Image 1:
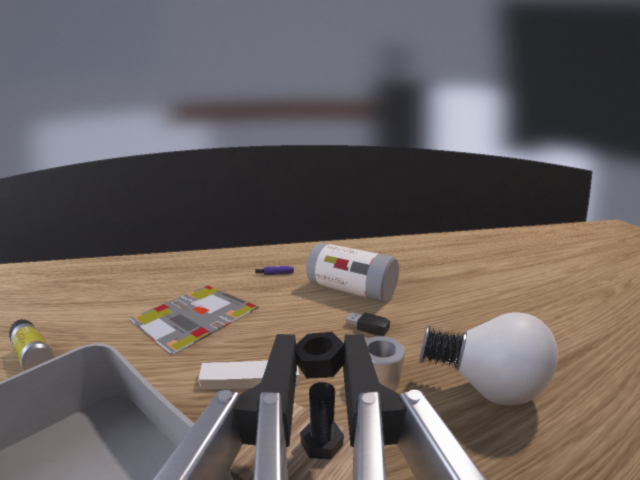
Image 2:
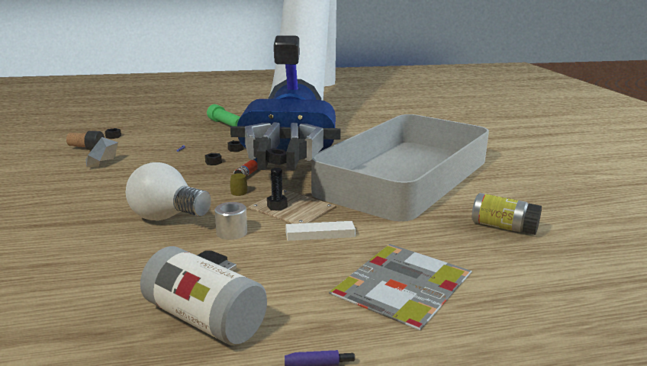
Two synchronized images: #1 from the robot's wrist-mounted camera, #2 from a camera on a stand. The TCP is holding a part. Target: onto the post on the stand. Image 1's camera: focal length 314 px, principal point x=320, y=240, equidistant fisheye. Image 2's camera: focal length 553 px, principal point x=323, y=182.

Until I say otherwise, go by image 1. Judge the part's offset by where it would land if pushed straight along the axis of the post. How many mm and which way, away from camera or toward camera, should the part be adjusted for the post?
5.2 mm toward the camera.
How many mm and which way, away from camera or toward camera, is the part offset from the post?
5.2 mm away from the camera.
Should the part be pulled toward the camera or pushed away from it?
pulled
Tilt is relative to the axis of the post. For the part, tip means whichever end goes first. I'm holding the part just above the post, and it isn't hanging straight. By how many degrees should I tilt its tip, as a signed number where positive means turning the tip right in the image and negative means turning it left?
-8°
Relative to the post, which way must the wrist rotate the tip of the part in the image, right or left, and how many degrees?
Left, 8 degrees
